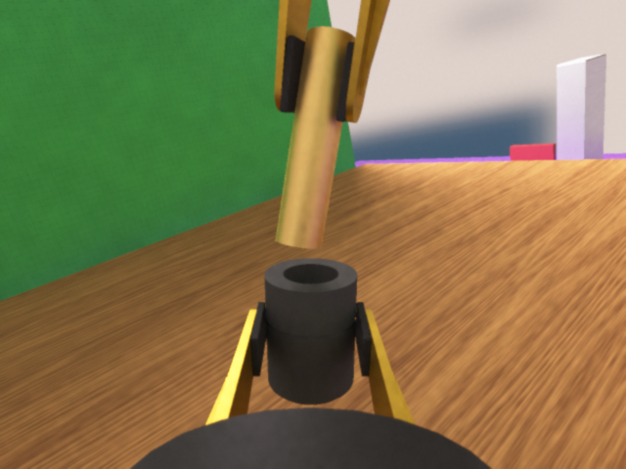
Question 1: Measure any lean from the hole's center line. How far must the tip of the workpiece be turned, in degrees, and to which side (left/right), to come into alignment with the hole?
9 degrees, right

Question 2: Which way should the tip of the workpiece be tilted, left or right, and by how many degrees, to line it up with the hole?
Right, 9 degrees

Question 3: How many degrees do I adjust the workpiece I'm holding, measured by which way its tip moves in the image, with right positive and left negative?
9°

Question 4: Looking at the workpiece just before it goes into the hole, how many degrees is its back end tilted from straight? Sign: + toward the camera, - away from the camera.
-8°

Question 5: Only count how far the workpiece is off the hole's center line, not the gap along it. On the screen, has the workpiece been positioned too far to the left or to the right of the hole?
It has been positioned too far to the left.

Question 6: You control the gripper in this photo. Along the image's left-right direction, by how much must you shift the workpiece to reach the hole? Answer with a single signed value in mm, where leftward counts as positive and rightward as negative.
-4.1 mm

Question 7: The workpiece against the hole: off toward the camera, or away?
toward the camera

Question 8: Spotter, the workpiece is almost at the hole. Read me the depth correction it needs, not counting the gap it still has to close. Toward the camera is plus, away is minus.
-4.6 mm

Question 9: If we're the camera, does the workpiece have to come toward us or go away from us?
away from us
